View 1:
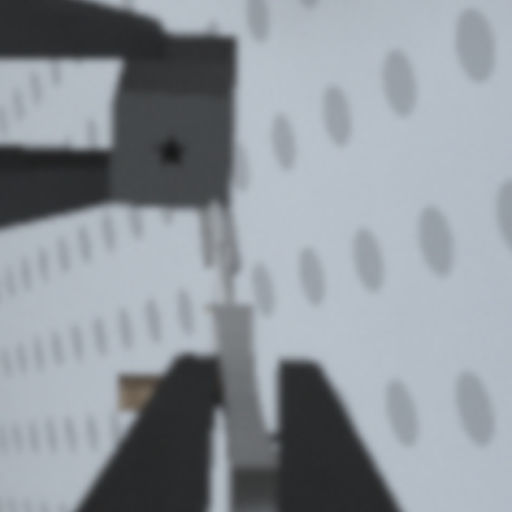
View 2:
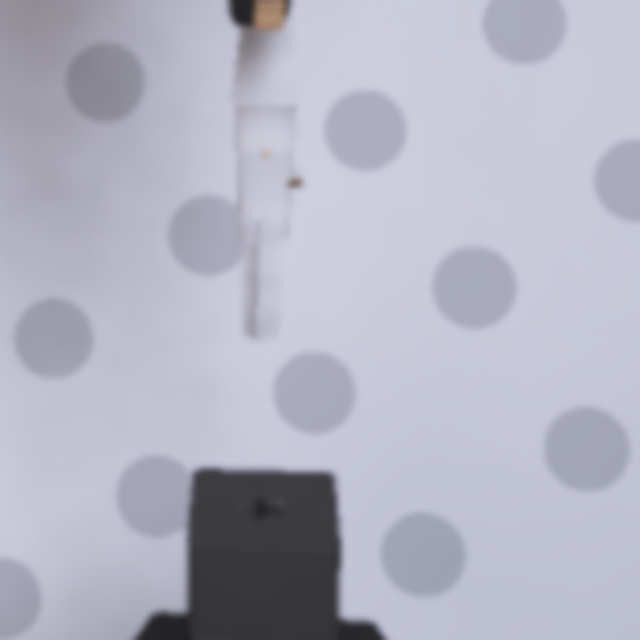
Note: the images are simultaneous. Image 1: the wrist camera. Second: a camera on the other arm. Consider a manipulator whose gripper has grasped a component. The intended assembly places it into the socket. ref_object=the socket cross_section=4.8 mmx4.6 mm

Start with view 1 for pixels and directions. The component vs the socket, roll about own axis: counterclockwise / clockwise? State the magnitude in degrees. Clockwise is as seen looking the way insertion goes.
Hard to tell from this view: probably between 13.0° clockwise and 19.0° counterclockwise. I'd look again from closer, or from another side.
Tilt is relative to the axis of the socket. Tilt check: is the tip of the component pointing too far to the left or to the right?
left
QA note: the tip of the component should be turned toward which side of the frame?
Right
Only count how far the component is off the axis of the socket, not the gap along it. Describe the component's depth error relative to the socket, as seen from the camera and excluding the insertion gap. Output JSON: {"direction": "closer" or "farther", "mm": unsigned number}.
{"direction": "closer", "mm": 0.8}
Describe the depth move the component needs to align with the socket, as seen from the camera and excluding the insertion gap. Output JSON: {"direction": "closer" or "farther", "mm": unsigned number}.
{"direction": "farther", "mm": 0.8}
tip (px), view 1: [215, 215]
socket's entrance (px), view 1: [171, 152]
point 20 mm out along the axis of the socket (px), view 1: [161, 222]
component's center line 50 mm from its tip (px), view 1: [250, 476]
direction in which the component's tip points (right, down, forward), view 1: [0.01, -0.28, 0.96]
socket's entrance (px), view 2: [263, 507]
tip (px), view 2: [262, 337]
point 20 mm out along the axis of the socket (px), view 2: [265, 345]
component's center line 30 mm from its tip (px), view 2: [266, 68]
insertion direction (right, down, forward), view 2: [0.03, 0.93, 0.36]
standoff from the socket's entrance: 17.9 mm
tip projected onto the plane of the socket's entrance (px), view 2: [261, 477]
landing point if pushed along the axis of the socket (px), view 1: [220, 153]
